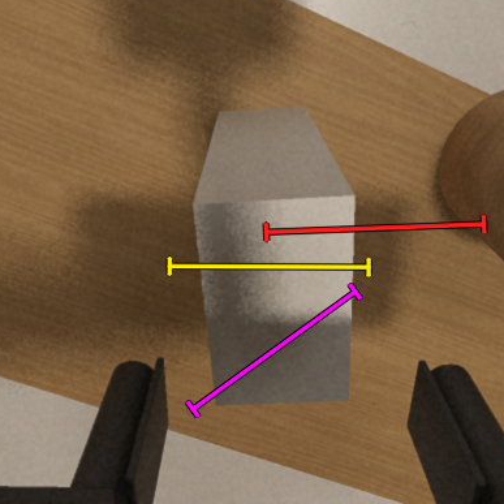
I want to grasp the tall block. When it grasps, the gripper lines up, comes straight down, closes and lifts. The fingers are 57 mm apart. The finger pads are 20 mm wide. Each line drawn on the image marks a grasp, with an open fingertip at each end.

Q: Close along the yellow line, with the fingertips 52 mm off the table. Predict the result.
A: It's held firmly, and lifts cleanly.
